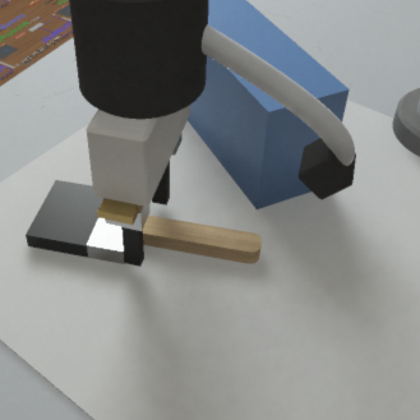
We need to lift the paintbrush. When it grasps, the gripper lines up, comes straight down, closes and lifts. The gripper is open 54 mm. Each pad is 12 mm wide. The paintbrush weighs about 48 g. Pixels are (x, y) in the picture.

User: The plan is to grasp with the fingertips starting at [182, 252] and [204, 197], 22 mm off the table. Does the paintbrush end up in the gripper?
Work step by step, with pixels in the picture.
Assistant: Way in: clear.
Between the pads: nothing. They close 10 mm short of it.
Answer: No
